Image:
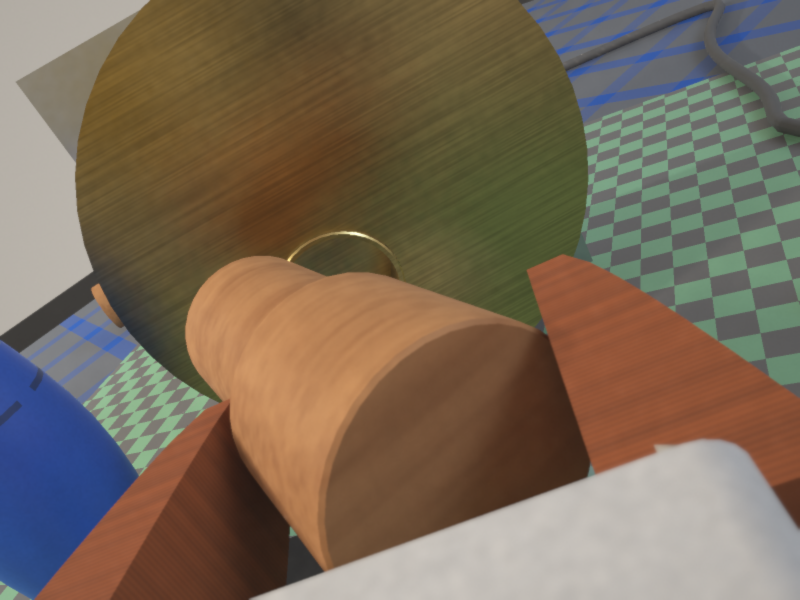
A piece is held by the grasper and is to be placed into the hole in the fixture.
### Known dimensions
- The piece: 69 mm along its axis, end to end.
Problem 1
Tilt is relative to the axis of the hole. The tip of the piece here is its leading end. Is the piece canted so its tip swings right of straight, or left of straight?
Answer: Left

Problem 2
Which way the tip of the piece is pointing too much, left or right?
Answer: It points too much to the left.

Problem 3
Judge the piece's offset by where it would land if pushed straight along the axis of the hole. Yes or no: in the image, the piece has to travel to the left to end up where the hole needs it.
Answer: No

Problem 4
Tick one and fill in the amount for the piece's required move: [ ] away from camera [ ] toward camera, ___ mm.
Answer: Away from camera, 8 mm

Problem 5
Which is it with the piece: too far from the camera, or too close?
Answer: Too close to the camera, 8 mm.

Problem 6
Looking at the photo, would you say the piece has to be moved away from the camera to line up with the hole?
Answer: Yes

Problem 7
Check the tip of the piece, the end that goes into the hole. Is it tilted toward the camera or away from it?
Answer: Away from it

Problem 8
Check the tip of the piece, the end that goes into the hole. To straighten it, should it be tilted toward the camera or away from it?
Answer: Toward the camera
